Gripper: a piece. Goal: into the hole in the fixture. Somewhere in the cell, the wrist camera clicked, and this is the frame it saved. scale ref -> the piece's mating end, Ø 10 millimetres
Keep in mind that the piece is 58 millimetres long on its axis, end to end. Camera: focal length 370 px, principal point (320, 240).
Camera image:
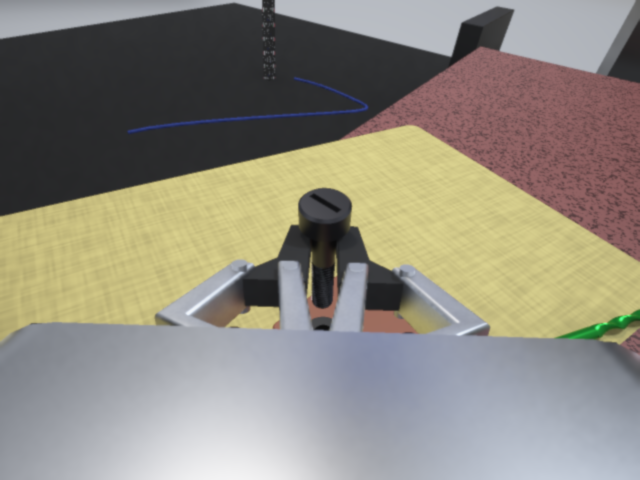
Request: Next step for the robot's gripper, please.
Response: Tilt the piece's back end 3 degrees right and 4 degrees farther from the camera, pivoting on its lower end. Shift the piece 3 mm right and 3 mm farther from the camera. Then slide it straight in.
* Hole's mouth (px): (323, 333)
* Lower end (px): (322, 300)
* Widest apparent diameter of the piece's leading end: 21 px
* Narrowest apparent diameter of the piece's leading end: 17 px
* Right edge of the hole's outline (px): (334, 334)
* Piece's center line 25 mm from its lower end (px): (323, 265)
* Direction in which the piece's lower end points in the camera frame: [-0.01, 0.70, 0.72]
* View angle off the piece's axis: 35 degrees
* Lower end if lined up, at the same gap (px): (329, 296)
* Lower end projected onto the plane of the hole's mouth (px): (317, 337)
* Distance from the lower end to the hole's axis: 4 mm
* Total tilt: 5 degrees
